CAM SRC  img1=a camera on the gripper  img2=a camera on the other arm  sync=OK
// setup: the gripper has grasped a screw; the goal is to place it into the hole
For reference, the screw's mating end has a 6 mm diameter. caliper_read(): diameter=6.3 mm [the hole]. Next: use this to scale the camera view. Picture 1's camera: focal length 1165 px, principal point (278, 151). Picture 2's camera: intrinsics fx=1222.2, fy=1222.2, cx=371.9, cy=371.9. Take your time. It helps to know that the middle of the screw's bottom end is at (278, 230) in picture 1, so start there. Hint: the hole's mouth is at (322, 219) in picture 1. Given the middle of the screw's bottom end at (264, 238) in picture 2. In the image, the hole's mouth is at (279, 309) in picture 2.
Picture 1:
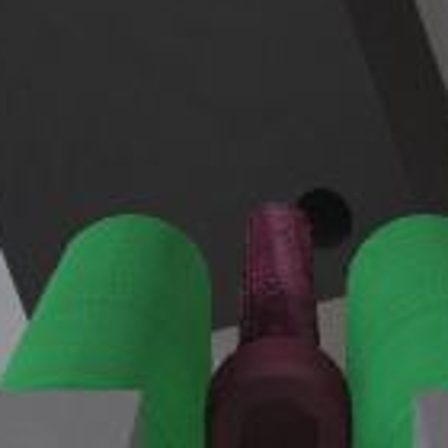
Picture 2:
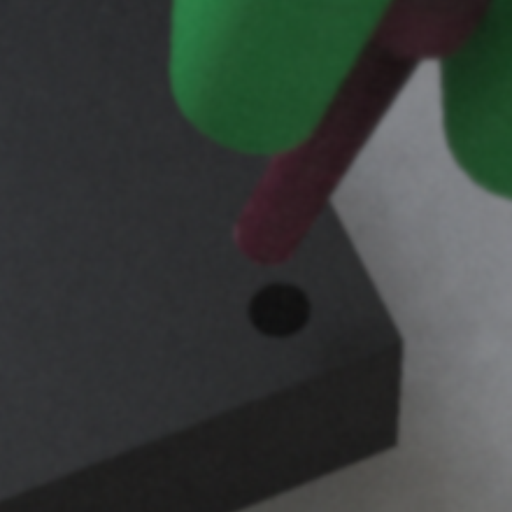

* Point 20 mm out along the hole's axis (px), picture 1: (248, 272)
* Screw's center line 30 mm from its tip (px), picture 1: (278, 373)
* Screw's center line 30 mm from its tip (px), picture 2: (385, 41)
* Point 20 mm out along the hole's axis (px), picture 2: (265, 192)
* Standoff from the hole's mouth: 10.7 mm
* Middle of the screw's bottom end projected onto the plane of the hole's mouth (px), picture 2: (272, 297)
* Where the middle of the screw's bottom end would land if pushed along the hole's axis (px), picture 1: (316, 204)
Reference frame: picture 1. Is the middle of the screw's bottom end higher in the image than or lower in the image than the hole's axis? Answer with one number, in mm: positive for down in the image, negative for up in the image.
-1.4
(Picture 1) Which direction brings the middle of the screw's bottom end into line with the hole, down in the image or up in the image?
Down
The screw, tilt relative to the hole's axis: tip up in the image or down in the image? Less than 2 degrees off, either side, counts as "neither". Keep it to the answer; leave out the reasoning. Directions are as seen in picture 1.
Up
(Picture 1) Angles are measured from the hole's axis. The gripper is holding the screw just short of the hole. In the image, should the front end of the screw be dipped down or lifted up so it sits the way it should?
down
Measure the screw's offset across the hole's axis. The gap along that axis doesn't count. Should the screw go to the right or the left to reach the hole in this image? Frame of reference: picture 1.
The right
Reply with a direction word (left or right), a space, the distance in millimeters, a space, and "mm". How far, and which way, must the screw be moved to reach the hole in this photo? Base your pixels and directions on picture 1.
right 0.7 mm
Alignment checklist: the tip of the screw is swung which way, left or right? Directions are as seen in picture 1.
left
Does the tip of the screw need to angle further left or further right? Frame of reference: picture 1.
Further right
